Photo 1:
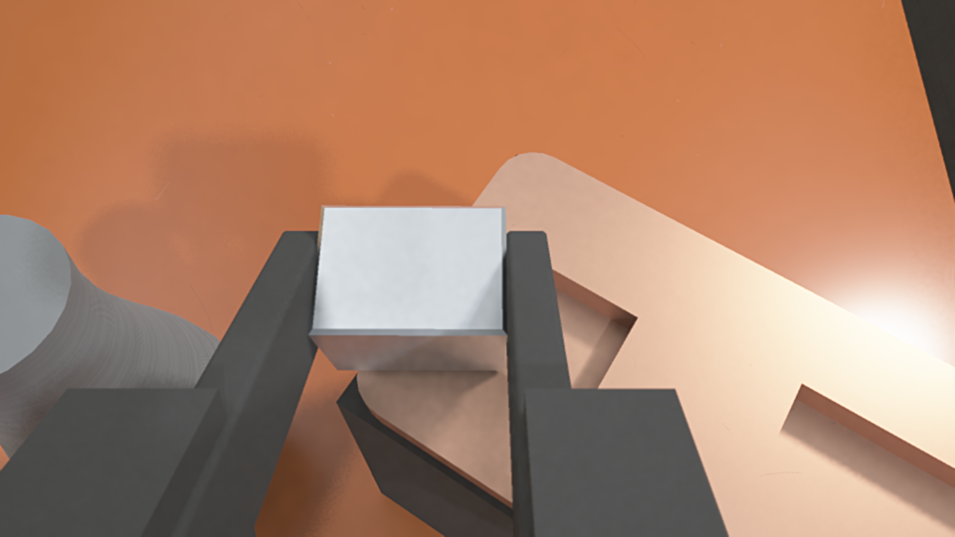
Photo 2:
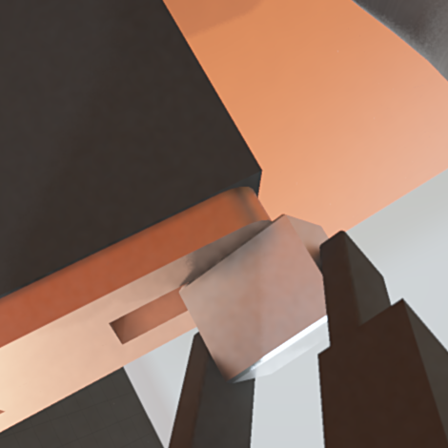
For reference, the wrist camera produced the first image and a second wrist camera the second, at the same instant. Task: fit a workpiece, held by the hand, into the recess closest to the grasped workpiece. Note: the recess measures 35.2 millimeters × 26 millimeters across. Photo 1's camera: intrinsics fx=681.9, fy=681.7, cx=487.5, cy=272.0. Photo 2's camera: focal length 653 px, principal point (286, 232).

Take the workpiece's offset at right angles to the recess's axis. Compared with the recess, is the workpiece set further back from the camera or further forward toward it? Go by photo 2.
Further forward

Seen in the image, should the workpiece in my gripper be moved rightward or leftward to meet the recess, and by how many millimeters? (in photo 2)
Leftward, 22.7 mm

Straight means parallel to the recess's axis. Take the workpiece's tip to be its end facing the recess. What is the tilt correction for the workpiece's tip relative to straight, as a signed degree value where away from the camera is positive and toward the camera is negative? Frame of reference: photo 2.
-2°
